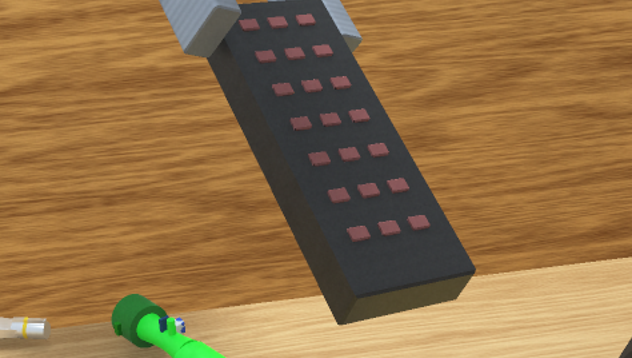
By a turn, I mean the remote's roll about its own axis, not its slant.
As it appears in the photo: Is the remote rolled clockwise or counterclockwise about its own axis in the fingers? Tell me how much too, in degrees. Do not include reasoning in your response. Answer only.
counterclockwise, 19°
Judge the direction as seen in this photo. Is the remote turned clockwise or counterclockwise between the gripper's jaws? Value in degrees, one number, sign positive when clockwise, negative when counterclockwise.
-19
